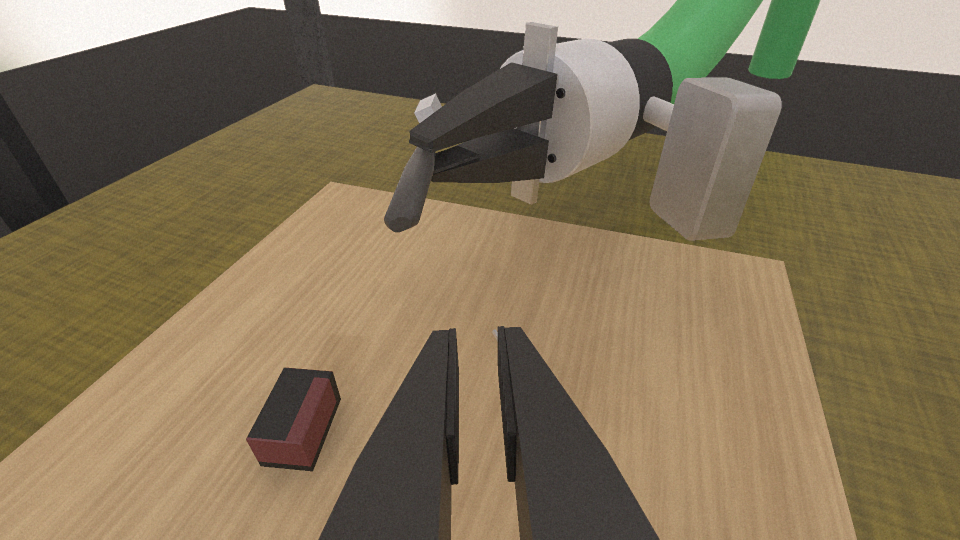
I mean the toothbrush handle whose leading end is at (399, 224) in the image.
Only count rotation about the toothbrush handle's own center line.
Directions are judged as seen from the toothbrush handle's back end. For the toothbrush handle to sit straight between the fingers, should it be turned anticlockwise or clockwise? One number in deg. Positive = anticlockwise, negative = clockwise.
26
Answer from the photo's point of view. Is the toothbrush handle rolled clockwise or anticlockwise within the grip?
anticlockwise
